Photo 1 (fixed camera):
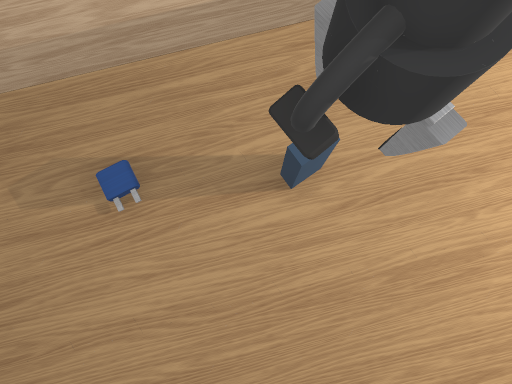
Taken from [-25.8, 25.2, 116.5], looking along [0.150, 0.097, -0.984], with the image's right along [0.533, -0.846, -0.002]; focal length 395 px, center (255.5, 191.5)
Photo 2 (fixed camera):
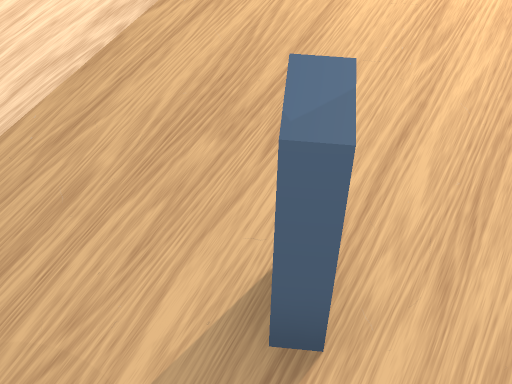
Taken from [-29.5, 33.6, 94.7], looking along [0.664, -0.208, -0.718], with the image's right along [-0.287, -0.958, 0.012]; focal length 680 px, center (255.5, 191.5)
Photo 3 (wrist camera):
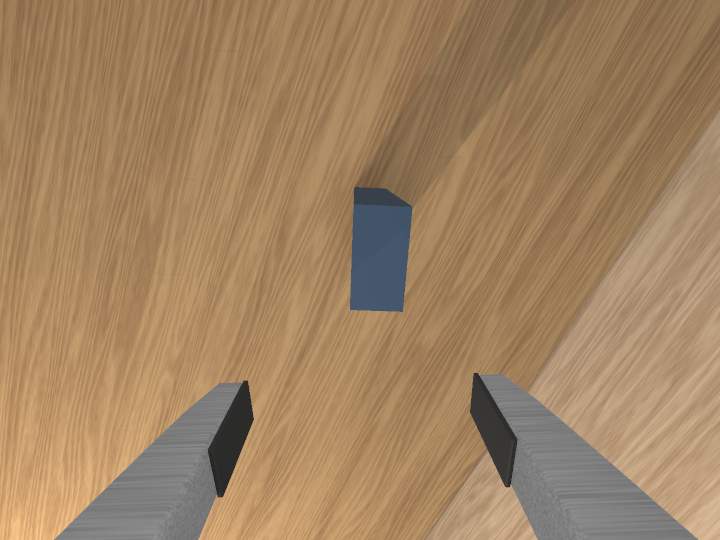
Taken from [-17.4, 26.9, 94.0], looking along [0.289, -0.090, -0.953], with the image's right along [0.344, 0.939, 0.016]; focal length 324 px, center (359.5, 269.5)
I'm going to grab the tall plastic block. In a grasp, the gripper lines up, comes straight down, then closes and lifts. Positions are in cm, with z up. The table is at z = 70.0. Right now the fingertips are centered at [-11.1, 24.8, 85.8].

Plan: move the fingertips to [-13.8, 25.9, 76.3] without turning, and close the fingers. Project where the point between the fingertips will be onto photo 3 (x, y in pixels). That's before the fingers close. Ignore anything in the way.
[361, 238]

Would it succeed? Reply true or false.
true

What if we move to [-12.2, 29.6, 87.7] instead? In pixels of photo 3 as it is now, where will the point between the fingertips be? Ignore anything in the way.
[549, 352]
